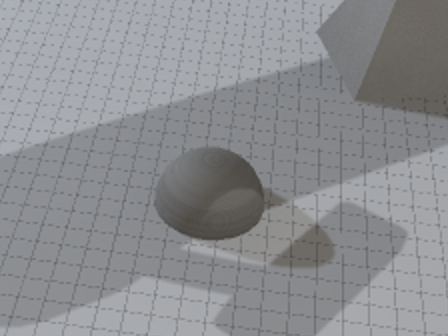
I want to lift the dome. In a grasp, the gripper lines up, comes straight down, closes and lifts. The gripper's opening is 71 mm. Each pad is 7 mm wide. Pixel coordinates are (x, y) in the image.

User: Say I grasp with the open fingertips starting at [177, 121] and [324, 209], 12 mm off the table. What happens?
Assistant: It slips out as the fingers close.
